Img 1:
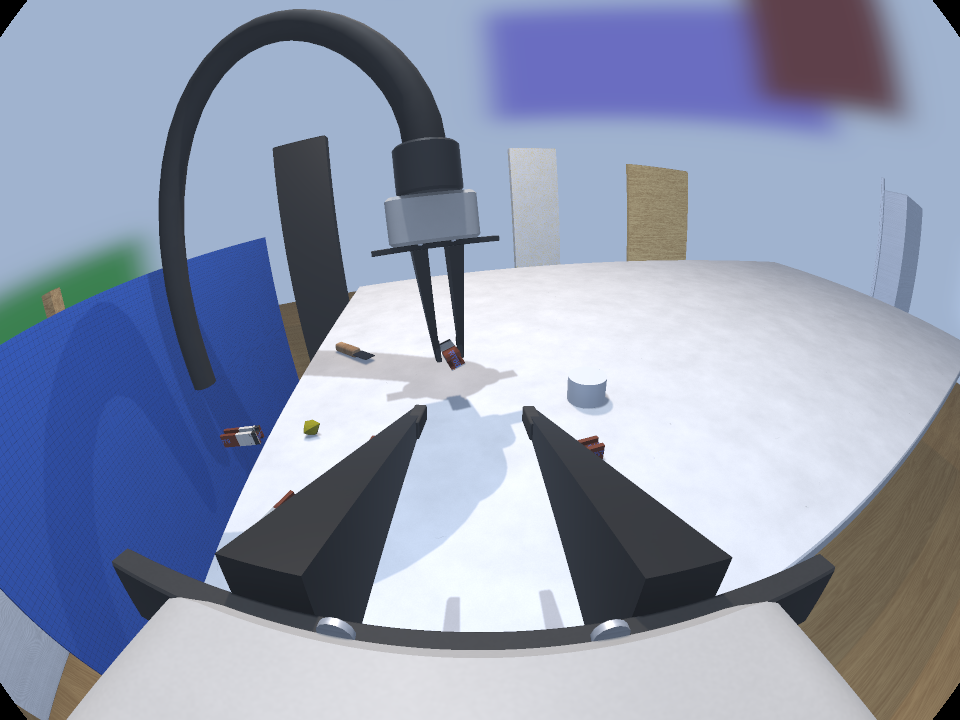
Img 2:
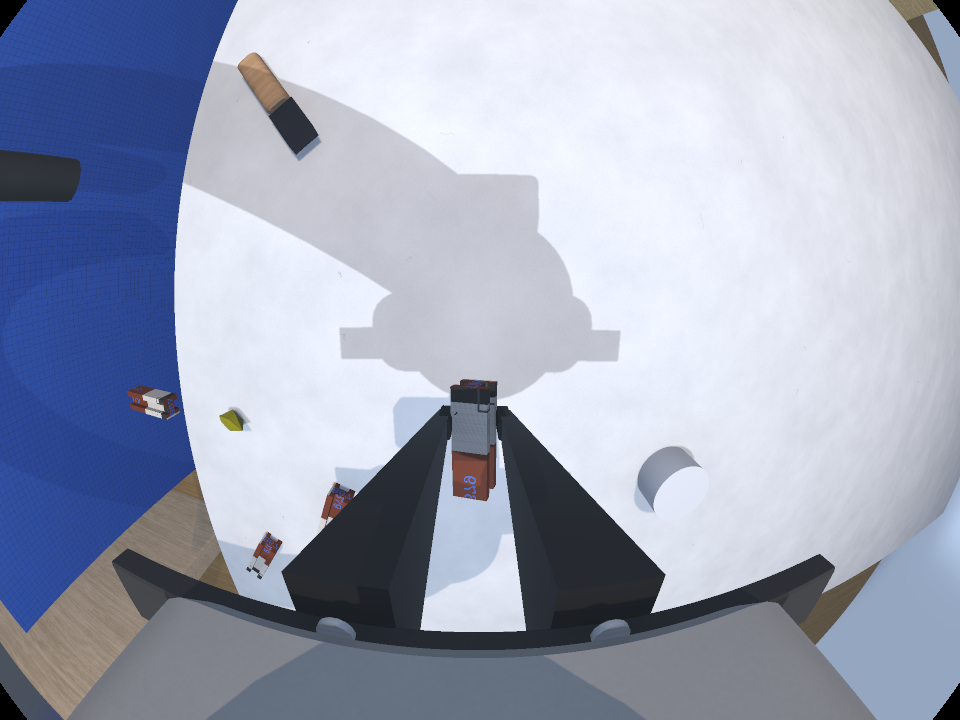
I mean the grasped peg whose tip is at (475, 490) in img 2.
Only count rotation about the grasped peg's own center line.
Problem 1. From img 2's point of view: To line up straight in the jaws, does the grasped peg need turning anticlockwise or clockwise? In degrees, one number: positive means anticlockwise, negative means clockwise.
18
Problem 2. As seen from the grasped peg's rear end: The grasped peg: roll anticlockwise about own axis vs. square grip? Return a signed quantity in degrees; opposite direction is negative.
-18
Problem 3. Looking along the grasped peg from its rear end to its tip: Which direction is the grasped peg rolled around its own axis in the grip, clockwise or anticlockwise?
clockwise
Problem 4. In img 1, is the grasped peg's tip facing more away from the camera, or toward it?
toward
